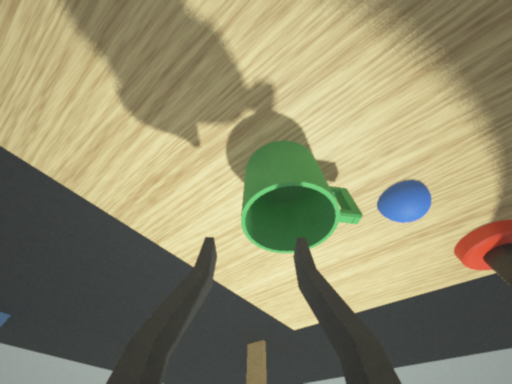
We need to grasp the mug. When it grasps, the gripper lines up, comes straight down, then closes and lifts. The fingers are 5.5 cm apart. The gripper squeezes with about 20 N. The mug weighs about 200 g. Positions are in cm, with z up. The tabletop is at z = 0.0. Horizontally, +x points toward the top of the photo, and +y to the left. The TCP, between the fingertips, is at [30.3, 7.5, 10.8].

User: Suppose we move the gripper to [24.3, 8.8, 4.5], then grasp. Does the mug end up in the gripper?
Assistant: No

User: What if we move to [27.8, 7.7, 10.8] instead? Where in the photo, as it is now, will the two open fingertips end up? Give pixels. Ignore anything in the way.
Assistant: [217, 268] and [289, 268]

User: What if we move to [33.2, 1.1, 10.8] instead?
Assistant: [315, 217] and [405, 218]

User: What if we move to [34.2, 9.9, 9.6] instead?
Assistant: [173, 191] and [260, 192]

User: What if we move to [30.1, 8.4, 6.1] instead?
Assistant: [214, 205] and [276, 206]

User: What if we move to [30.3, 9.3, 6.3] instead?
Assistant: [204, 205] and [267, 206]

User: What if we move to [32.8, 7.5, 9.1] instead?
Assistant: [215, 204] and [295, 204]

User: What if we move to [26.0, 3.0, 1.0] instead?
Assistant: [270, 205] and [316, 205]

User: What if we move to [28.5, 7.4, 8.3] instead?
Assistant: [224, 236] and [289, 237]
